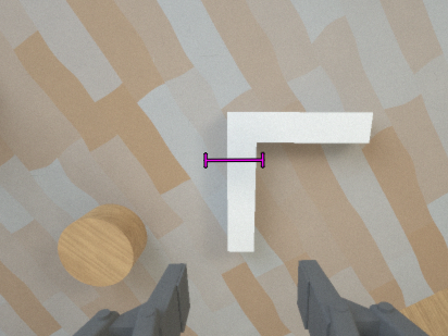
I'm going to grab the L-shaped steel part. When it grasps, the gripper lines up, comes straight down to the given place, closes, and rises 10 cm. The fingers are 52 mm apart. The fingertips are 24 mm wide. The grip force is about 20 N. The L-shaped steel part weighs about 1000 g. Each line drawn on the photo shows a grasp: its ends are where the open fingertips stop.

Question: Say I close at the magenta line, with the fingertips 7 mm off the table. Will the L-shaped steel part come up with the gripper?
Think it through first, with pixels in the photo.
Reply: Open fingertips: (205, 160) and (262, 160)
Way in: clear.
The fingers overlap it by 16 mm from their tips.
Width at the pads: 24 mm
Once gripped, the pads press on it head-on.
Weight: about 1000 g
Center of mass: (270, 160), 26 mm horizontally from the middle of where it's gripped
The pads can hold that.
Answer: Yes.
